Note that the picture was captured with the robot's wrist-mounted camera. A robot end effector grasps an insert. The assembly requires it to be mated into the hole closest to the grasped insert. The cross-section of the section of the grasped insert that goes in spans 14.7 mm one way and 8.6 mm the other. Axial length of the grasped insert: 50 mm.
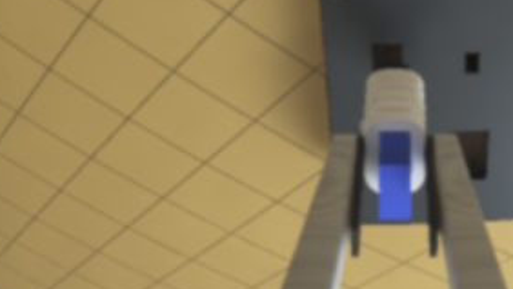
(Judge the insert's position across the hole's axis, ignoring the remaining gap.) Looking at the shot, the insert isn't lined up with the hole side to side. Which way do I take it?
Left
